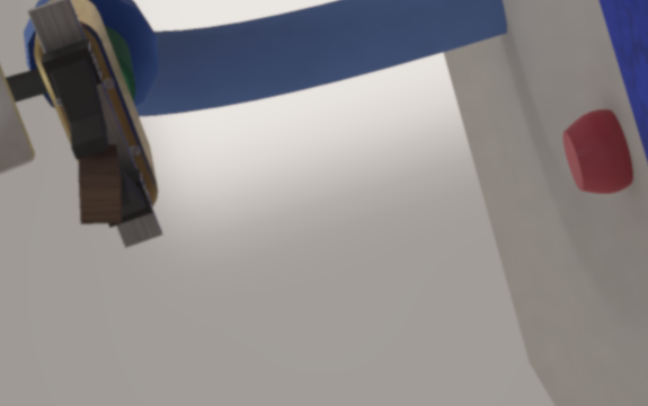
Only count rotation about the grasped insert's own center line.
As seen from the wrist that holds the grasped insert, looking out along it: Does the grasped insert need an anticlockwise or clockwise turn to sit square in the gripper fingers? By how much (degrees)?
19° clockwise
